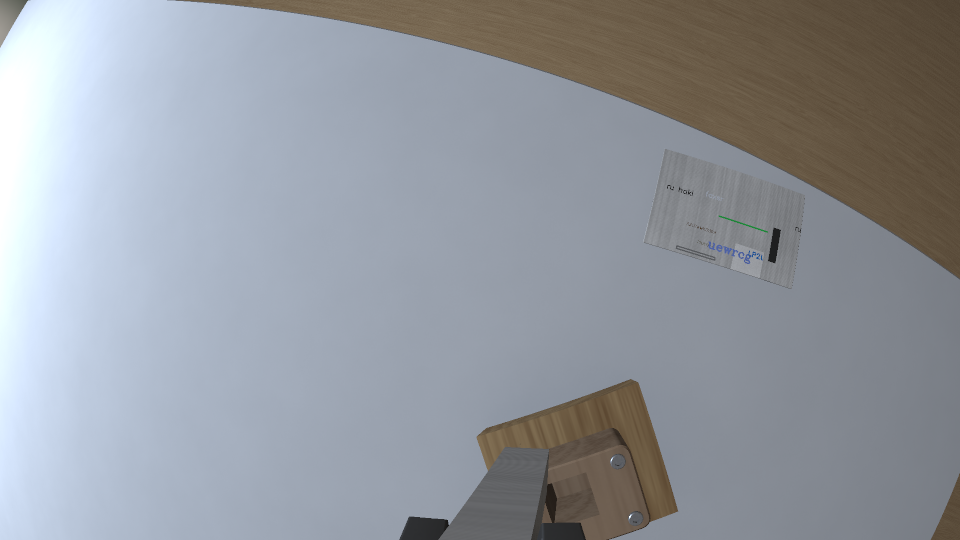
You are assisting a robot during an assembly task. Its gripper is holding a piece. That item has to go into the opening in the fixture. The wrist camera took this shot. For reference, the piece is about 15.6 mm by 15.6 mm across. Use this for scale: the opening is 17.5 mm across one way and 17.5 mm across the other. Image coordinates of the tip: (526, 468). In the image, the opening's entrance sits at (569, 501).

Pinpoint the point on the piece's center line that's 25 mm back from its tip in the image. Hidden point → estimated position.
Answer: (519, 487)

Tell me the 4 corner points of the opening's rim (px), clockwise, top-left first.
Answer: (539, 486), (586, 472), (599, 514), (553, 528)

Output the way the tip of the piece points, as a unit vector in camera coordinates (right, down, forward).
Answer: [0.18, 0.18, 0.97]

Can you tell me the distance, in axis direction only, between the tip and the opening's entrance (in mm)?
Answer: 3.2

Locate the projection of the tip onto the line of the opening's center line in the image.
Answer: (569, 503)

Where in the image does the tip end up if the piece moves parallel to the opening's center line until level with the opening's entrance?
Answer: (527, 466)

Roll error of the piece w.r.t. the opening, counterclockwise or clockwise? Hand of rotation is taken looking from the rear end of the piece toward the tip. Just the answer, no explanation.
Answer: Clockwise

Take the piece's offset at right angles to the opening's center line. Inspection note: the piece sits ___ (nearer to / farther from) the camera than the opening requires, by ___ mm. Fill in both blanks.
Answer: Nearer to, 11.0 mm

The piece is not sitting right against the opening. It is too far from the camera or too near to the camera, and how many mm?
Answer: Too near to the camera, by 11.0 mm.

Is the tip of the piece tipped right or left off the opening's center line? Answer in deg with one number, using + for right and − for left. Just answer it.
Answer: 0

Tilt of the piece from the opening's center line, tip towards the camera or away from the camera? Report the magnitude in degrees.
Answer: 1° away
